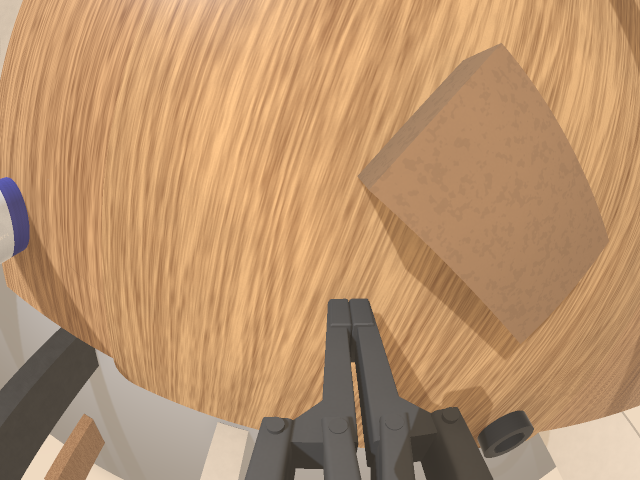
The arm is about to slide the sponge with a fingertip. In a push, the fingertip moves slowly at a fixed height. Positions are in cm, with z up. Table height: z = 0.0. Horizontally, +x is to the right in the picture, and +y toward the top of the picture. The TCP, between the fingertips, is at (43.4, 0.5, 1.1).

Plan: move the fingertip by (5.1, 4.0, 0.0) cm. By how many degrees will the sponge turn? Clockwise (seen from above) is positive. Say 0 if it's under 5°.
0

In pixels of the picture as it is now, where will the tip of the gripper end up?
(474, 232)

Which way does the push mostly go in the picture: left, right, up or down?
right
